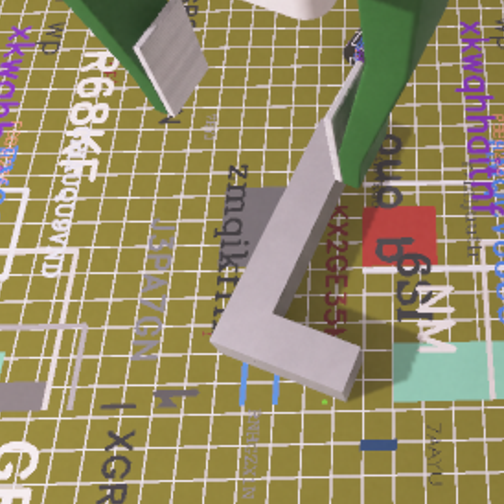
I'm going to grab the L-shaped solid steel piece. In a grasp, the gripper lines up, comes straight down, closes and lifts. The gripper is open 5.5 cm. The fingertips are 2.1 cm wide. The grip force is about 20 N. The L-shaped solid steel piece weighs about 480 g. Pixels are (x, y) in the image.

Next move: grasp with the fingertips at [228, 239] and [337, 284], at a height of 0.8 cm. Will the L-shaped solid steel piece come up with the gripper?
Yes
